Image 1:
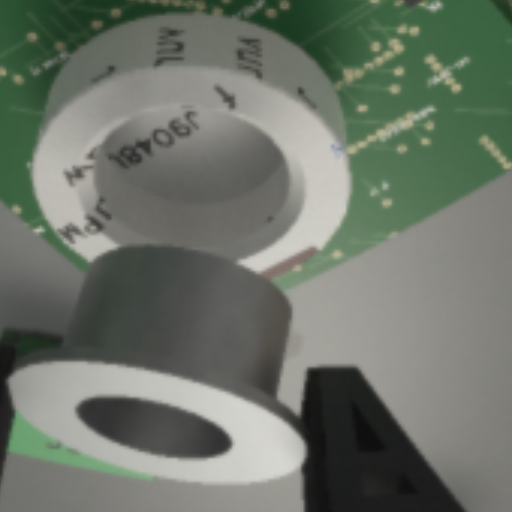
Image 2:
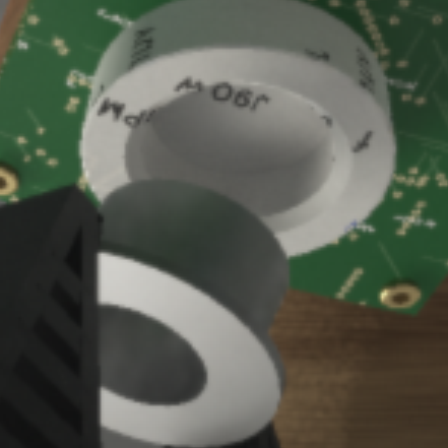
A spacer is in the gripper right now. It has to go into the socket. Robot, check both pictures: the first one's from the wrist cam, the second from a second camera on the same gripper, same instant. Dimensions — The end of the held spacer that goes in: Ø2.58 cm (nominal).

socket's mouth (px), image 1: (190, 190)
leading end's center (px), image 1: (188, 298)
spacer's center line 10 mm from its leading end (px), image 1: (171, 364)
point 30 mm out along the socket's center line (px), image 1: (180, 357)
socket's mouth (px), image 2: (237, 164)
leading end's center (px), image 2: (189, 254)
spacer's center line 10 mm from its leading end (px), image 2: (160, 305)
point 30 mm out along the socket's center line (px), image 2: (231, 330)
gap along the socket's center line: 14.3 mm
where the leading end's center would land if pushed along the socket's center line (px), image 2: (196, 180)
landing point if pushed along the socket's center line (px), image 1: (192, 224)

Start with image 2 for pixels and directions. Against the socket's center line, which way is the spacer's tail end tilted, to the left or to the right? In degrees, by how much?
17 deg left

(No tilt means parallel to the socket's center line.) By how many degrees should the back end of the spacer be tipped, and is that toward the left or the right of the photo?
17°, toward the right.

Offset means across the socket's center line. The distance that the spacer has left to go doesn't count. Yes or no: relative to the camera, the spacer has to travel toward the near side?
Yes

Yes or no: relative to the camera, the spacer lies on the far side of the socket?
Yes

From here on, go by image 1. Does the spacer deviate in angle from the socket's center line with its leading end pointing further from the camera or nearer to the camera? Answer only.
nearer
